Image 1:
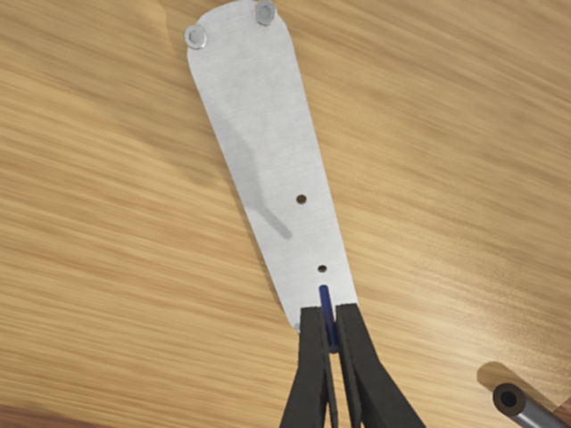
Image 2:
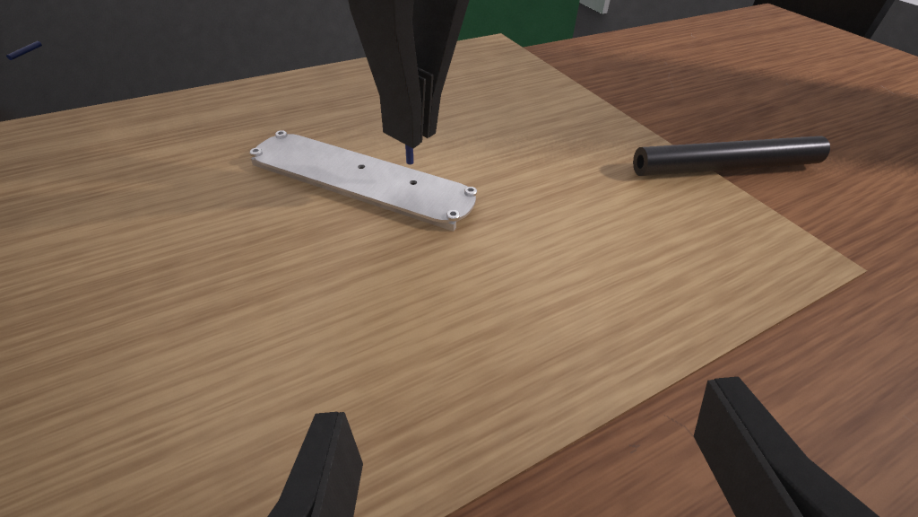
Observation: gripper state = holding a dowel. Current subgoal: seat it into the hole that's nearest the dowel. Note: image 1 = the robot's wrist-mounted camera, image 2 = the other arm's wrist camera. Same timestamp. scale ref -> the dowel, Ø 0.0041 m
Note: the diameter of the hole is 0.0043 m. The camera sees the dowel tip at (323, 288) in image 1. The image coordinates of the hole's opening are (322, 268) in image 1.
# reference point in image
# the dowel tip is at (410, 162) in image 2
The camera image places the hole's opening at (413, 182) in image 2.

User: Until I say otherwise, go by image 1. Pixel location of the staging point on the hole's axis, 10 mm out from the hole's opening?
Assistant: (325, 283)
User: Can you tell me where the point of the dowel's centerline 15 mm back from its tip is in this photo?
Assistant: (328, 316)
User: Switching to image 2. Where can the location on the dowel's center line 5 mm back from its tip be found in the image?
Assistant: (409, 154)
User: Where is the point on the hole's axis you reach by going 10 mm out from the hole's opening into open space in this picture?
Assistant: (412, 167)
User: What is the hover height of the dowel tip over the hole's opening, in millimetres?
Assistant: 13.3
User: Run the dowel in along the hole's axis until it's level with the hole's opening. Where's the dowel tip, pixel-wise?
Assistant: (411, 182)
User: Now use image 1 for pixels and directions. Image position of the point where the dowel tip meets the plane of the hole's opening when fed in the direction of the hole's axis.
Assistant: (319, 268)
